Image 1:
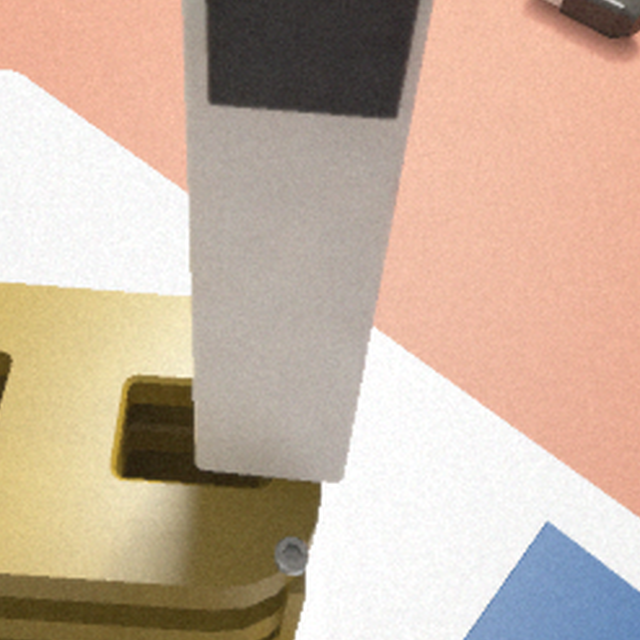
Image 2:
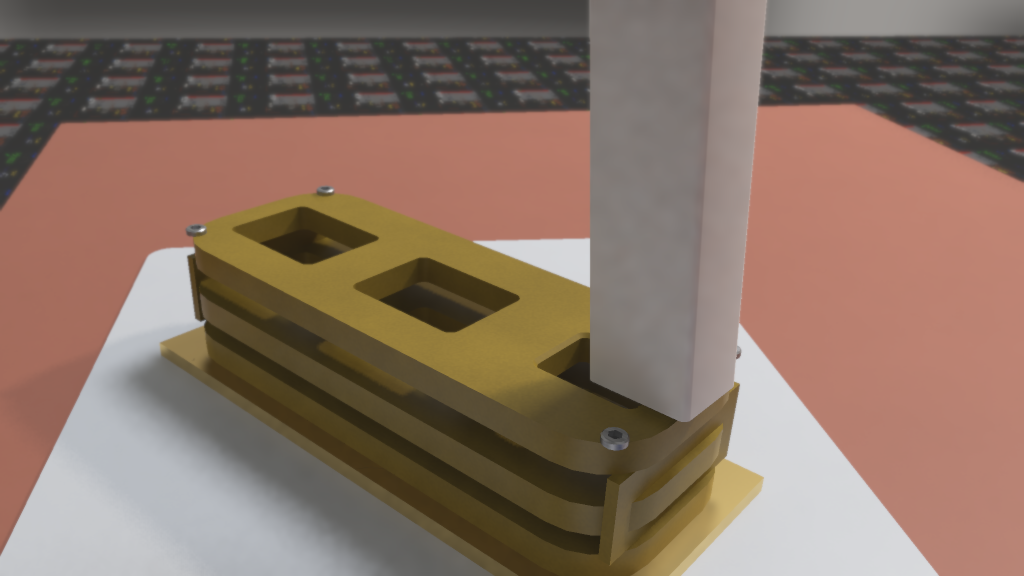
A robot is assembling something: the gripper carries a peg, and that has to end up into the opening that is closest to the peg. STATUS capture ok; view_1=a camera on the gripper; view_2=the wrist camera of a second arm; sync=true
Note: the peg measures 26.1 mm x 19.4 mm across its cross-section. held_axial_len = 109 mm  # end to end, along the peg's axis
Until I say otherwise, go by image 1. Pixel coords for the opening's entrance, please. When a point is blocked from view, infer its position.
(194, 429)
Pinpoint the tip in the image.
(273, 425)
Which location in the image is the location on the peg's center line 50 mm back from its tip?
(287, 244)
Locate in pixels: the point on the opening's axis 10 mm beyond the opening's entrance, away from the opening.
(197, 396)
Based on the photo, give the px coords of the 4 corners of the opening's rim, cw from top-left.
(129, 378), (268, 388), (267, 485), (113, 474)
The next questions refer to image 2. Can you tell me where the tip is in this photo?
(660, 381)
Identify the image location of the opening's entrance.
(606, 367)
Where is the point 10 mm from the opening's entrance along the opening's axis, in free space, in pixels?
(610, 329)
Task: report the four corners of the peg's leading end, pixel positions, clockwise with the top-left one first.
(586, 378), (639, 344), (737, 384), (685, 424)
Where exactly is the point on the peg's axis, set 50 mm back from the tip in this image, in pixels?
(670, 163)
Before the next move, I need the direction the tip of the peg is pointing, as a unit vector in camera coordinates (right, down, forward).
[0.04, 0.89, 0.45]
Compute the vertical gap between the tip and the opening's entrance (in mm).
2.4 mm
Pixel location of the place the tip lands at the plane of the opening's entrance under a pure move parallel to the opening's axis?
(659, 390)
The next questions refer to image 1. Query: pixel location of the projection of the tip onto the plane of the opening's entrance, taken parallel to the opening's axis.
(272, 433)
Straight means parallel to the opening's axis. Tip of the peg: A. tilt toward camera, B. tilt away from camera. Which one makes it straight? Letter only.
A
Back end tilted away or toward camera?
toward
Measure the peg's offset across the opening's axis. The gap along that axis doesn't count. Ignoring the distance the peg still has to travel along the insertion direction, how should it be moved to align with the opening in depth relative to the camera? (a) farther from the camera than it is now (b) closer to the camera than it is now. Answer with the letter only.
b
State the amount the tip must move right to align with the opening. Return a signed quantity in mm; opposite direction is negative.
-14.0
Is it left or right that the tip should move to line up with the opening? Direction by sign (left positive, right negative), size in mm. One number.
14.0
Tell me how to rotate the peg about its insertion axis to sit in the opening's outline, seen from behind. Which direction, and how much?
Counterclockwise, 4 degrees
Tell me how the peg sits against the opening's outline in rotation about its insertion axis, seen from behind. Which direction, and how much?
Clockwise, 4 degrees
